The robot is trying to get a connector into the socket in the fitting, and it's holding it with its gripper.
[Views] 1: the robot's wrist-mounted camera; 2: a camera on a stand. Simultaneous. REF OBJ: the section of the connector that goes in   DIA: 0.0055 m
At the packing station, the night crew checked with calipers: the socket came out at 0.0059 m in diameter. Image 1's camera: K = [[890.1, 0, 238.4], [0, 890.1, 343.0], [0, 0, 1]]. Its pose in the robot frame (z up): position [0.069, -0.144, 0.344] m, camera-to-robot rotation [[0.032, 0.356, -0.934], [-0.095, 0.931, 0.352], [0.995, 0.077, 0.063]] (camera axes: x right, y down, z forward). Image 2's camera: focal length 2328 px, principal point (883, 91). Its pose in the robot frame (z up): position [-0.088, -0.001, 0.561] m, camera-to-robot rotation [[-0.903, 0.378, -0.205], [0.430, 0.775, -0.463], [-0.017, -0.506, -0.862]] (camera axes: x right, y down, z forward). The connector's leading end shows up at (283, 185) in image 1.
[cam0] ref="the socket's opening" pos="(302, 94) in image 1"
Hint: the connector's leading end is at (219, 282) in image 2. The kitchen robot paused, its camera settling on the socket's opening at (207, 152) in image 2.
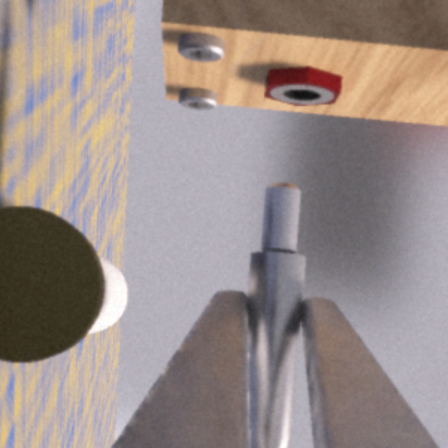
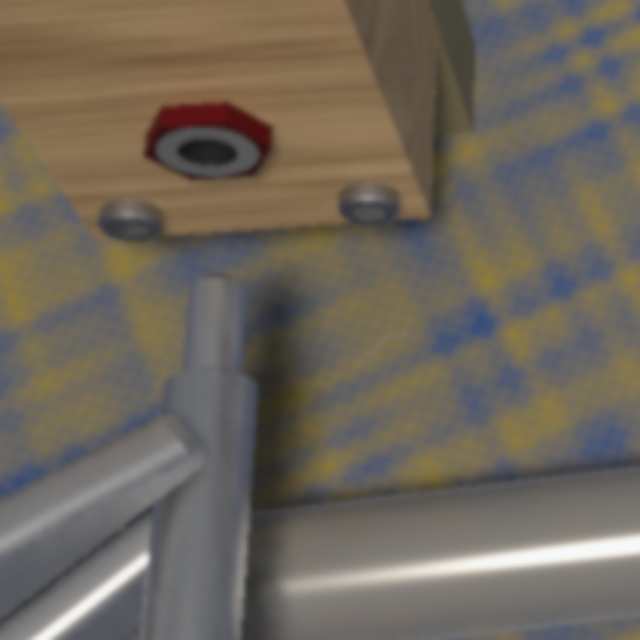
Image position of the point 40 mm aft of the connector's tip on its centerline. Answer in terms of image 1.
(263, 442)
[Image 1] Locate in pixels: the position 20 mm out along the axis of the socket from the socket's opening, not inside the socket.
(292, 224)
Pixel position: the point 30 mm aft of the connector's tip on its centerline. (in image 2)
(195, 580)
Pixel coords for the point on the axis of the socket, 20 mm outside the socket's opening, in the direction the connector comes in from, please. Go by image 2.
(191, 335)
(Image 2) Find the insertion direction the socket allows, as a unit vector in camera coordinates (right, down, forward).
[-0.07, -0.86, 0.51]
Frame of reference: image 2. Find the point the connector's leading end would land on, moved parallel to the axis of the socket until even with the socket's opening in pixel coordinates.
(230, 158)
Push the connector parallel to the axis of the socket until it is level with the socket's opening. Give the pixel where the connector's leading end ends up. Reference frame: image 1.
(290, 97)
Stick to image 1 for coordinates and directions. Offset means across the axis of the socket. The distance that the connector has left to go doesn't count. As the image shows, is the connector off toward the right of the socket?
No
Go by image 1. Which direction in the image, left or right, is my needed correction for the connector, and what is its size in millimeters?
Right, 2 mm
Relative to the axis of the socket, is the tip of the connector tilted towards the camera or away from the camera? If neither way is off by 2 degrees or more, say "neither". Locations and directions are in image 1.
neither
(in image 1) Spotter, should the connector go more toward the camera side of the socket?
Yes
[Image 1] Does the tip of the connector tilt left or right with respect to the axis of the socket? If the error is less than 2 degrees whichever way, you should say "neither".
neither
